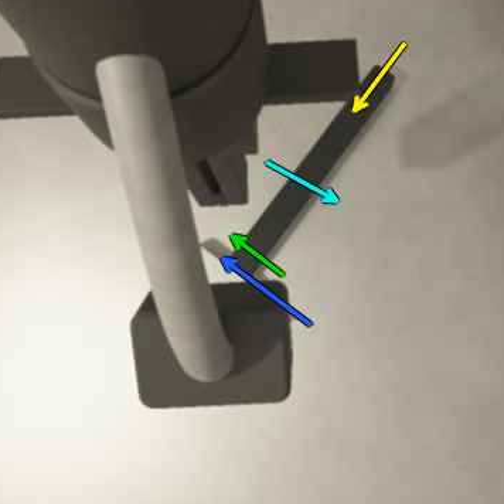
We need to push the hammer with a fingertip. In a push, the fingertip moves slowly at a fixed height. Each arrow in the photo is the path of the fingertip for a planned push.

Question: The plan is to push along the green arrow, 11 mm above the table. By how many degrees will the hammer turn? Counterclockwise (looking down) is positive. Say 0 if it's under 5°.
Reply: 44
